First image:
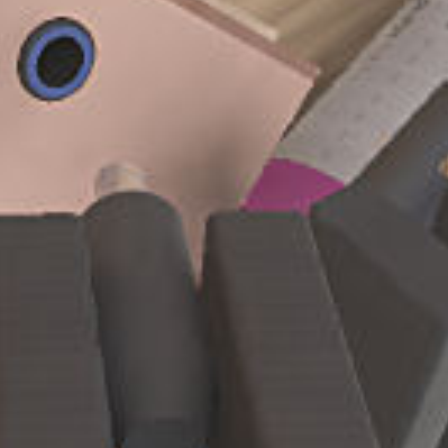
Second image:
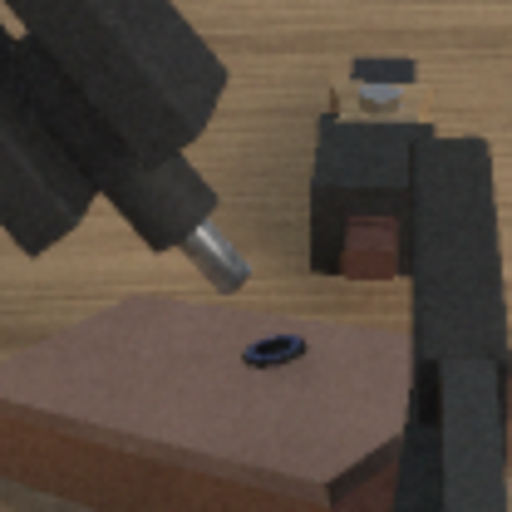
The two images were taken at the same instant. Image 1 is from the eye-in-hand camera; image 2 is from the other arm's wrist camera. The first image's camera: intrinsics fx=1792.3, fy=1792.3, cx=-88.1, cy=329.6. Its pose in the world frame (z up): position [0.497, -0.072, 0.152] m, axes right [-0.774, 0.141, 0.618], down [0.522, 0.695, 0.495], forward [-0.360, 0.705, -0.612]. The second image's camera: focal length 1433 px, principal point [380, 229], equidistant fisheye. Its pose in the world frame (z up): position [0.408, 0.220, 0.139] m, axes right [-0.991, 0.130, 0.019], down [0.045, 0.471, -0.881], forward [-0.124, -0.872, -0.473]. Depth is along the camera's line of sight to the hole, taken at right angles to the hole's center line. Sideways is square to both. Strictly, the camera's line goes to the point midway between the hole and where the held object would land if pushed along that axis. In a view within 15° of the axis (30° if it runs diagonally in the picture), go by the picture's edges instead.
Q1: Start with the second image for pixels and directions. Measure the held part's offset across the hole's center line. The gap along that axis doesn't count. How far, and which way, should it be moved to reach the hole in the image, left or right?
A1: 2.6 mm right

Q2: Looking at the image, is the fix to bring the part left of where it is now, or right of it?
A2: The fix is to bring it right.

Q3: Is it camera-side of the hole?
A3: Yes.

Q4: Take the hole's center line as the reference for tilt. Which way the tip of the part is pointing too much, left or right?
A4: It points too much to the right.

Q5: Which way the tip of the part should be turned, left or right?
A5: It should be turned to the left.
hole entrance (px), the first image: [59, 62]
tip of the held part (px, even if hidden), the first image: [118, 179]
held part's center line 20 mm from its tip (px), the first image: [137, 289]
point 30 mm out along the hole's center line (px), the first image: [212, 160]
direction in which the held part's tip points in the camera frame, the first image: [0.00, -0.60, 0.80]
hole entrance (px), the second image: [273, 347]
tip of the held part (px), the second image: [238, 284]
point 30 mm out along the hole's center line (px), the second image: [226, 147]
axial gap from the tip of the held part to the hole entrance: 13.2 mm
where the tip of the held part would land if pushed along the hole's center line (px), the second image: [260, 373]
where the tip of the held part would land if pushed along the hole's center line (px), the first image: [58, 136]

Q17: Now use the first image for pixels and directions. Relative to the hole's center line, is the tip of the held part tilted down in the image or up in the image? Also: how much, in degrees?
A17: 21.8 degrees up
